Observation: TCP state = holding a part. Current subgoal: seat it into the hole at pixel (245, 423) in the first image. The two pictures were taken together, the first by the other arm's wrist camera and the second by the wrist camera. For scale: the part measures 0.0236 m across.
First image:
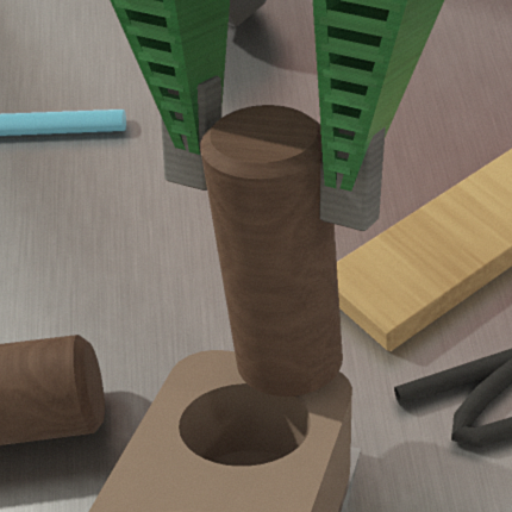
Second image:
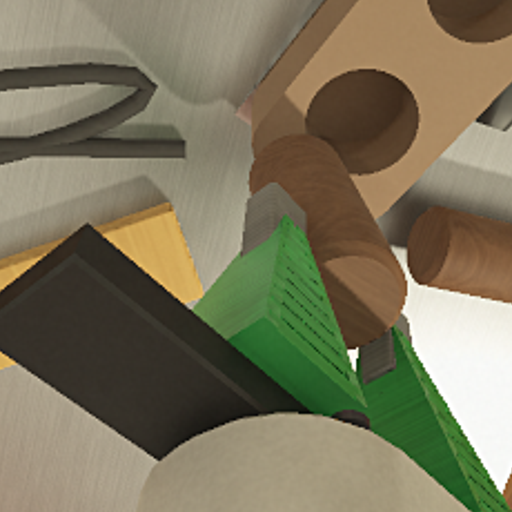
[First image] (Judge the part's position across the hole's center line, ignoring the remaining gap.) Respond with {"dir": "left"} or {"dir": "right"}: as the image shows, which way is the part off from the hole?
{"dir": "right"}
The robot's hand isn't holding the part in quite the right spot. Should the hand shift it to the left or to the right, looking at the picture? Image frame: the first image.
It should shift it to the left.
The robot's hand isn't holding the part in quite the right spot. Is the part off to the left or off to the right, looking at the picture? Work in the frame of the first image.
It's off to the right.
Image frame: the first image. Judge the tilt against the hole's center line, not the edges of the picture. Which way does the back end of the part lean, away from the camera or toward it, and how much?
Toward the camera, 7 degrees.
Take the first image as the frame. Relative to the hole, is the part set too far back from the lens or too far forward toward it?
Too far back from the lens, 18 mm.
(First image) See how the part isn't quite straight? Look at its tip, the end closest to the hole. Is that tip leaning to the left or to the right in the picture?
Right
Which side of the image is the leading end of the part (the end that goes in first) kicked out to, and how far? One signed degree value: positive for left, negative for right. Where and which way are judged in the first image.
-4°
